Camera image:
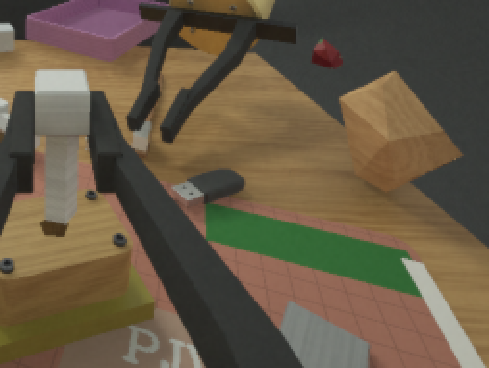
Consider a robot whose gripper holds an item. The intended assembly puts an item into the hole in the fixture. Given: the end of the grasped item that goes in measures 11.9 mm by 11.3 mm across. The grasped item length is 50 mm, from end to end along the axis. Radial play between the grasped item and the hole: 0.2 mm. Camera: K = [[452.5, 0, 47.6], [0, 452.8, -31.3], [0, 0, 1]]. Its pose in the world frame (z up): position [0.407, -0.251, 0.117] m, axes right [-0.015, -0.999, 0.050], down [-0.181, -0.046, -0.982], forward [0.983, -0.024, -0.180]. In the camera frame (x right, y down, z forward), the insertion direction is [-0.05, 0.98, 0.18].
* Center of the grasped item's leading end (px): x=59, y=211
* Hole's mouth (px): x=54, y=226
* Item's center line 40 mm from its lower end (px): x=60, y=107
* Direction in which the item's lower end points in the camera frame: [-0.01, 0.98, 0.19]
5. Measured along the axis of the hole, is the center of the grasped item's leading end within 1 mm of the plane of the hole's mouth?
No
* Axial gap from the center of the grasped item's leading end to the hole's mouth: 22.7 mm
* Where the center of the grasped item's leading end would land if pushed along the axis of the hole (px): x=55, y=267
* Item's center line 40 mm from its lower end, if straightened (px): x=65, y=106
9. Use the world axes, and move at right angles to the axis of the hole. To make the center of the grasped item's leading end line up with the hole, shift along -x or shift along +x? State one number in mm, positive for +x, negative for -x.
19.9
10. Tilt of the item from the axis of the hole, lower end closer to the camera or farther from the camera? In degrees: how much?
Farther, 1°
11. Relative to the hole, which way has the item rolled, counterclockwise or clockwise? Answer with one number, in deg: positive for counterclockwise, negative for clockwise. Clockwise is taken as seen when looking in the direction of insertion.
-18
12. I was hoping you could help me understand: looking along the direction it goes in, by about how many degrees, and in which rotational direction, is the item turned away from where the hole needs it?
18° clockwise
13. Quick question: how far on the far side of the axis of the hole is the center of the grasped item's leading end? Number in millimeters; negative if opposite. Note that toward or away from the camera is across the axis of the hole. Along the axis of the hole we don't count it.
-19.8
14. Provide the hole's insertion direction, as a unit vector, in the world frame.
[0.00, 0.00, -1.00]
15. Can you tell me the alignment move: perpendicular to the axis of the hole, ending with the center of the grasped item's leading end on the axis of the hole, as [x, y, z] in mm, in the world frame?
[19.9, 0.0, 0.0]
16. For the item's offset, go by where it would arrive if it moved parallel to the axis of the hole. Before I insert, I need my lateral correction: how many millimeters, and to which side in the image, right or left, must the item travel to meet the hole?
1.5 mm, left
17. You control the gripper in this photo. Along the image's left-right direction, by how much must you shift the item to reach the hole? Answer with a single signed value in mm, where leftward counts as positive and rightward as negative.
+1.5 mm
